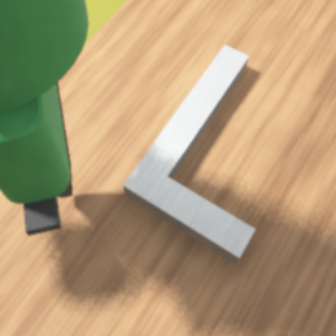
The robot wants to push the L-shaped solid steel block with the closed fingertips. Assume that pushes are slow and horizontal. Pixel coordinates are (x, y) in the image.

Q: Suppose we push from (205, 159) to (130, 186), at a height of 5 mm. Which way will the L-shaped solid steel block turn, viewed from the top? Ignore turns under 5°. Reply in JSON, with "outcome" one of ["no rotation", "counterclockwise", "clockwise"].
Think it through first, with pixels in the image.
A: In the image, it goes mostly left.
The center of mass is at (193, 150).
The push's line passes below the center of mass.
Pushing left, below the center of mass, turns it clockwise.
Answer: {"outcome": "clockwise"}
